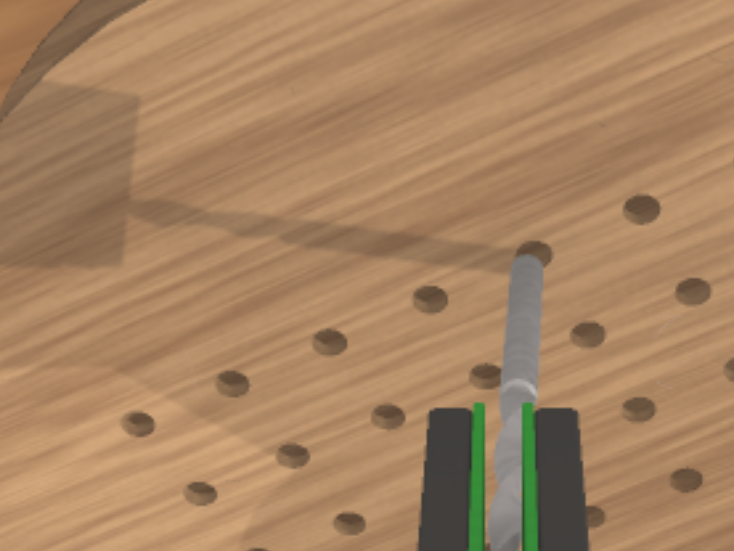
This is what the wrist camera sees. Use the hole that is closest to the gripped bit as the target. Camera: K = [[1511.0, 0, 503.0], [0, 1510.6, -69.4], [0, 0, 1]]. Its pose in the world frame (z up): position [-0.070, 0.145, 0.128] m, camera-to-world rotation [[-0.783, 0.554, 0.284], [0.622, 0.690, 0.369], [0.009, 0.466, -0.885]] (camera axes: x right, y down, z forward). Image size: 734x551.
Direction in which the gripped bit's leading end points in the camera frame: [0.05, -0.27, 0.96]

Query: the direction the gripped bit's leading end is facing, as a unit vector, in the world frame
[0.08, 0.20, -0.98]
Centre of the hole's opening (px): (534, 255)
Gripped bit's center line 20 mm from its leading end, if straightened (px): (532, 424)
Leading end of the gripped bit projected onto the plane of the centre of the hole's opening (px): (527, 263)
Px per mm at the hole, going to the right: 10.4
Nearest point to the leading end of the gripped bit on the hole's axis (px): (534, 260)

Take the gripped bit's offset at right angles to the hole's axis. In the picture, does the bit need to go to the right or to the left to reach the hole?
It needs to go to the right.

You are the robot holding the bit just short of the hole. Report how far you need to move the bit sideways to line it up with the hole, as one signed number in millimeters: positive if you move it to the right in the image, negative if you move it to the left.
+1 mm
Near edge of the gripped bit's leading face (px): (526, 253)
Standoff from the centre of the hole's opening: 1 mm
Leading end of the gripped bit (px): (527, 267)

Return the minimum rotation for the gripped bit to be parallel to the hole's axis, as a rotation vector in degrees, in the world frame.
[-11, 5, 0]

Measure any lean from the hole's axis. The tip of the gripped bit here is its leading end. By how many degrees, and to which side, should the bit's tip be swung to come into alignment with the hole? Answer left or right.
3 degrees, left

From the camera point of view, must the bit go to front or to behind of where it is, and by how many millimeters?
To front, 1 mm

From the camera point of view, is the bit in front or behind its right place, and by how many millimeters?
Behind, 1 mm

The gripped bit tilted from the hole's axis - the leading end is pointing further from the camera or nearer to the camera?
Further

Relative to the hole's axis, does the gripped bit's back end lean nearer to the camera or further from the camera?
Nearer
